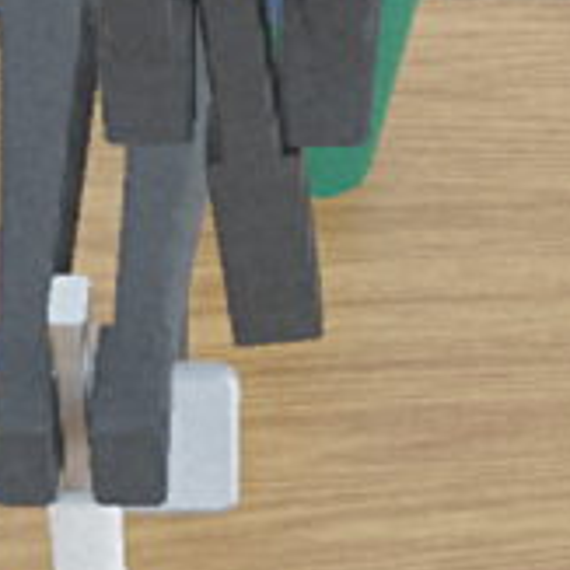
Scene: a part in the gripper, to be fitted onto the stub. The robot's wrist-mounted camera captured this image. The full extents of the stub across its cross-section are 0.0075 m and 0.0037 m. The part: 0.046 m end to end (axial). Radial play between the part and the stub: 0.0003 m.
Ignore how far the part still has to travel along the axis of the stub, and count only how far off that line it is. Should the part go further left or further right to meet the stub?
left

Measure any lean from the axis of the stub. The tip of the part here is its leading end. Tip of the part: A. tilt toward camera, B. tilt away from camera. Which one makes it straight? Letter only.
B

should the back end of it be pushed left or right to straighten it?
right

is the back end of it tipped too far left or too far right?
left

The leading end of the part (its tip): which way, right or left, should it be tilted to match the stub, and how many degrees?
Left, 7°

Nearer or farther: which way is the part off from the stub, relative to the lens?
Nearer

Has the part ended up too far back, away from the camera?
No

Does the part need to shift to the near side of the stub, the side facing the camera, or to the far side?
far
